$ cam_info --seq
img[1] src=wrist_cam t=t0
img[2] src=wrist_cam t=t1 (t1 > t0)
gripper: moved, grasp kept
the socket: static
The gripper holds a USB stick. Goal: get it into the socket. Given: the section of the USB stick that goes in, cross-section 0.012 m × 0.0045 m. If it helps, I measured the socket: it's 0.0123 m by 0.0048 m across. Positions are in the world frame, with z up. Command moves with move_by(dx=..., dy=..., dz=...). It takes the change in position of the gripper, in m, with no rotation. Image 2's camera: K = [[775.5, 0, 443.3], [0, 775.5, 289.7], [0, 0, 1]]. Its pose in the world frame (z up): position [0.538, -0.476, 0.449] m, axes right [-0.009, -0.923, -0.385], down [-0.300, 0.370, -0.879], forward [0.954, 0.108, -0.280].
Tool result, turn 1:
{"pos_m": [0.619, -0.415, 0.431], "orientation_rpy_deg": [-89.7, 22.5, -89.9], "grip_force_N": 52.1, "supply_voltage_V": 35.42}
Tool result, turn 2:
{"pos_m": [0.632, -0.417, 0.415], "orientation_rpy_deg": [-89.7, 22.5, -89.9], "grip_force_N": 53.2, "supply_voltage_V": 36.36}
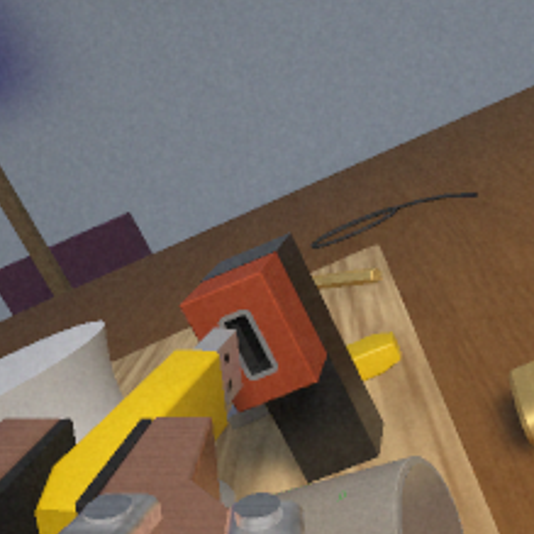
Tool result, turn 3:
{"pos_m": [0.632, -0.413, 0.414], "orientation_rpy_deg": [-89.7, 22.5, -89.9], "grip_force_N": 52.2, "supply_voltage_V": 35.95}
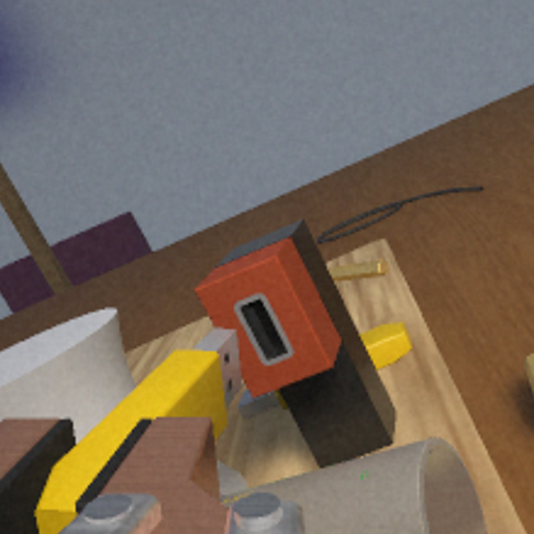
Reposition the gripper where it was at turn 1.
move_by(dx=-0.013, dy=-0.002, dz=0.017)

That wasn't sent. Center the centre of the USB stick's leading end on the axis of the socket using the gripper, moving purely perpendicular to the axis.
move_by(dx=0.000, dy=-0.005, dz=0.000)

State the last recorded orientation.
[-89.7, 22.5, -89.9]

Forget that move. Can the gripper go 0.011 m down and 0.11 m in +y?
move_by(dx=0.000, dy=0.110, dz=-0.011)
